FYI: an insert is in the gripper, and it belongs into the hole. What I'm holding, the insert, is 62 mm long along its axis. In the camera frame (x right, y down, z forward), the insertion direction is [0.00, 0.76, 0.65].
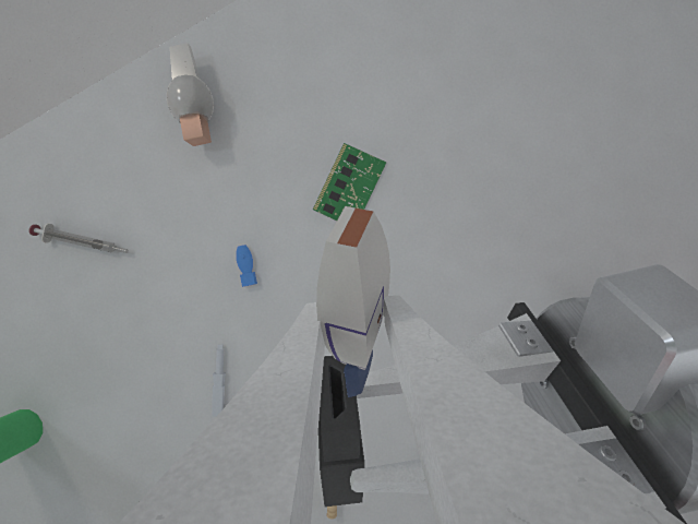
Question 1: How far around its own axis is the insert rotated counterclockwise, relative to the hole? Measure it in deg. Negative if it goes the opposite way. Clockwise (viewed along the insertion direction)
-25.4

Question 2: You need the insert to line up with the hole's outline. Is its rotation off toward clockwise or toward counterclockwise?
It's off toward clockwise.

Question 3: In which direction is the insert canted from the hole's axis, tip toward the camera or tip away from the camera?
away

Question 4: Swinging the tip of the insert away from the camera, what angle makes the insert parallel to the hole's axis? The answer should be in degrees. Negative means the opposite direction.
-6.3

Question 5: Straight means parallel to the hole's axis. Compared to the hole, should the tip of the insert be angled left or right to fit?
Left.

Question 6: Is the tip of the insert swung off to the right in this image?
Yes.

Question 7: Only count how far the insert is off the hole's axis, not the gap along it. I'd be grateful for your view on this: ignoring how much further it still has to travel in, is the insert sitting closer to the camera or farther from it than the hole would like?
farther
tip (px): (362, 381)
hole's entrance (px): (337, 389)
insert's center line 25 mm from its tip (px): (359, 336)
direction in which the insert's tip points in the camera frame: [0.06, 0.68, 0.73]

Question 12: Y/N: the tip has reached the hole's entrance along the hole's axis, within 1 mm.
yes
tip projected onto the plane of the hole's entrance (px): (362, 382)
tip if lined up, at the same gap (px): (337, 388)
